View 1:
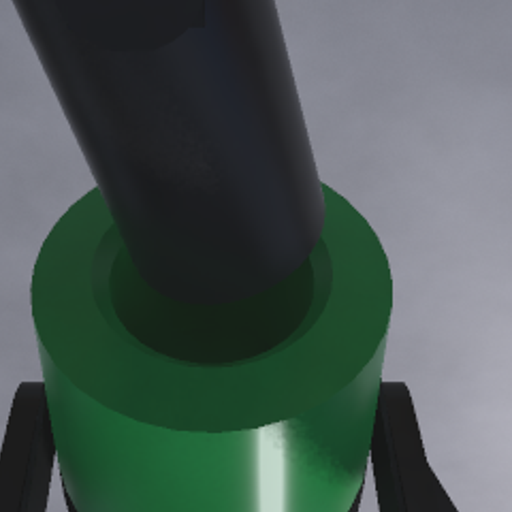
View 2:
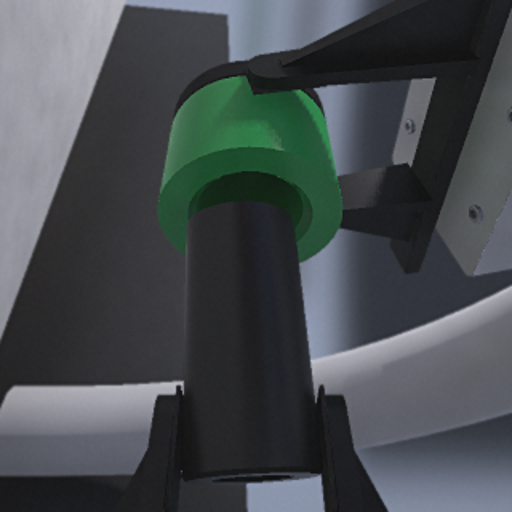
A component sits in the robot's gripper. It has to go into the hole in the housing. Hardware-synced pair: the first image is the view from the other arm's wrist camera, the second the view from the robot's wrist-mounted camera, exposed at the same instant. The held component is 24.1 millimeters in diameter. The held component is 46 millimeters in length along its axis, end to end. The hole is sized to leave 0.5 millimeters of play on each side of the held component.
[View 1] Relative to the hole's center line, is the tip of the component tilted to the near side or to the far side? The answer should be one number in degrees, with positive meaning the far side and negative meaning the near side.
3.2
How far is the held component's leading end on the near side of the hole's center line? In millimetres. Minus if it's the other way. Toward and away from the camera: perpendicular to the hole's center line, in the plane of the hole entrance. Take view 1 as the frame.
-2.2
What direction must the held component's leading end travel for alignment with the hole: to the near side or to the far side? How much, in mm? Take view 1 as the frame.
2.2 mm to the near side
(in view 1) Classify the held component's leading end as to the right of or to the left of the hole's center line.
right
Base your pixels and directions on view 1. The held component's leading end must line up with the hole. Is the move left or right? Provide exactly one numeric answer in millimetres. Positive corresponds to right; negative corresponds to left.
-1.8
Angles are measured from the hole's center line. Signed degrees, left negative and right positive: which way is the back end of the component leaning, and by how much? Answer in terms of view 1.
-14.6°
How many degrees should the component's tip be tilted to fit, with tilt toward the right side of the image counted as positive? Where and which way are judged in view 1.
-14.6°
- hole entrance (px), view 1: [211, 262]
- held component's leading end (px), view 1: [226, 219]
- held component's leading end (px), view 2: [240, 227]
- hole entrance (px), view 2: [250, 216]
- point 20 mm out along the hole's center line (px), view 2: [250, 291]
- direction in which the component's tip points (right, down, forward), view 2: [-0.04, -0.79, 0.61]
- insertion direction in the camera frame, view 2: [0.01, -0.61, 0.79]
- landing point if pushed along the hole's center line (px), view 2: [240, 211]
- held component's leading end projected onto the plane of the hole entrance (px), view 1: [225, 248]
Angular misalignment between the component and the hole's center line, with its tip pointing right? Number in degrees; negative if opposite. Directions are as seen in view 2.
-2.8
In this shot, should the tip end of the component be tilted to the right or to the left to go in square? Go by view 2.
It should be tilted to the right.
